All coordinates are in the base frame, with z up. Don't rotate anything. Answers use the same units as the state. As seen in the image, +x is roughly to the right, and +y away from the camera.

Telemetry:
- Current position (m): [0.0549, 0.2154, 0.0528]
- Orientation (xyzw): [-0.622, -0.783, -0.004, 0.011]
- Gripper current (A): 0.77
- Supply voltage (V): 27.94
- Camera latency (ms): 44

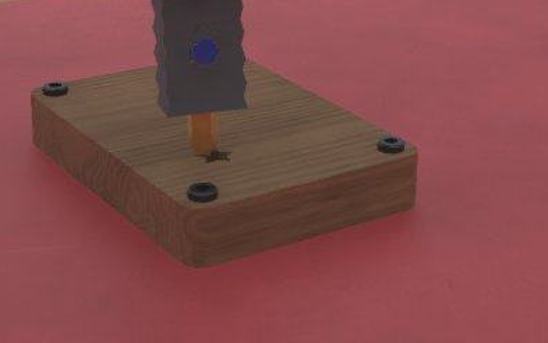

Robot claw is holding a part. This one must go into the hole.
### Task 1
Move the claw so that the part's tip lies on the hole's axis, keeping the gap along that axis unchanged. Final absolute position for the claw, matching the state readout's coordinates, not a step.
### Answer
[0.0571, 0.2169, 0.0528]

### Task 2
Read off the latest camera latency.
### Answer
44 ms
